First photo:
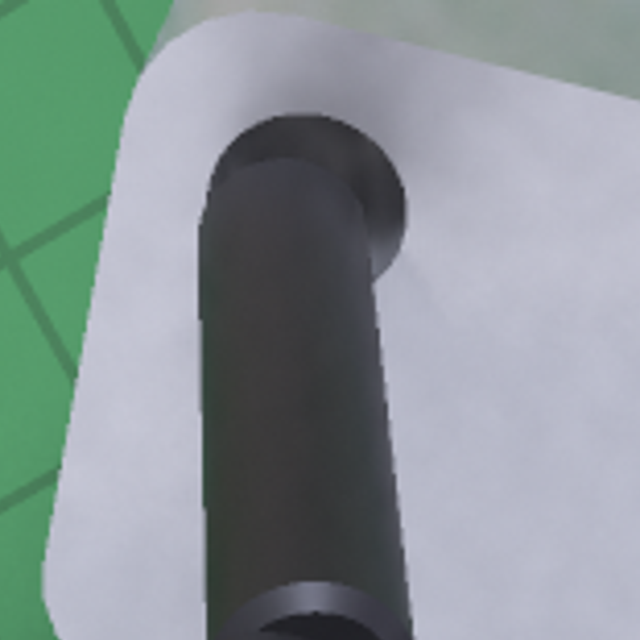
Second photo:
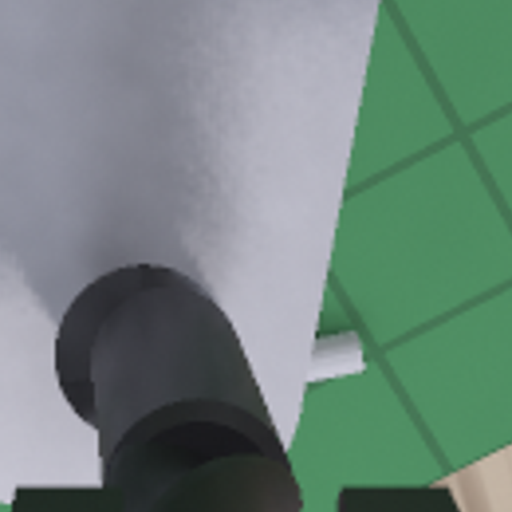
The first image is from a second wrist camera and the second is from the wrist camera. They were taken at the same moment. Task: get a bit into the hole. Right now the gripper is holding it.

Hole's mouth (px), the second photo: (142, 353)

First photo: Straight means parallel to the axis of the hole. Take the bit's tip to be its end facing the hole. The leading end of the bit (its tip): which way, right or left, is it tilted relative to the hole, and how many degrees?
Left, 10°
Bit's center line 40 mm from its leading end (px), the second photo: (193, 470)
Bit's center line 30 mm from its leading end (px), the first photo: (299, 493)
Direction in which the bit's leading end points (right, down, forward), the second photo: [0.00, -0.21, 0.98]
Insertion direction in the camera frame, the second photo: [-0.18, -0.21, 0.96]
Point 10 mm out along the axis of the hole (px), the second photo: (174, 376)
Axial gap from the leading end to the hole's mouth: 0.0029 m
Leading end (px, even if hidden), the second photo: (166, 359)
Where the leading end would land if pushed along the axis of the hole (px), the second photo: (157, 352)
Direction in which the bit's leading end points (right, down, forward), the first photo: [0.00, -0.63, 0.78]
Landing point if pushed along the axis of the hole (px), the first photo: (289, 209)
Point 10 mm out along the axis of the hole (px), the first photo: (281, 287)
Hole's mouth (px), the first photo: (306, 210)

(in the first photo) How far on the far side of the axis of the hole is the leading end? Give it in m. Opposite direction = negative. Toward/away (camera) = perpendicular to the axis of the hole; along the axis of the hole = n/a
0.0003
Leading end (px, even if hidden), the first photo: (282, 231)

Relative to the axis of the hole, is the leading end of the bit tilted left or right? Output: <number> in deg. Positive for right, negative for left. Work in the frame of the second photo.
10

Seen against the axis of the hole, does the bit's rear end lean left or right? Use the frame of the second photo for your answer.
Left
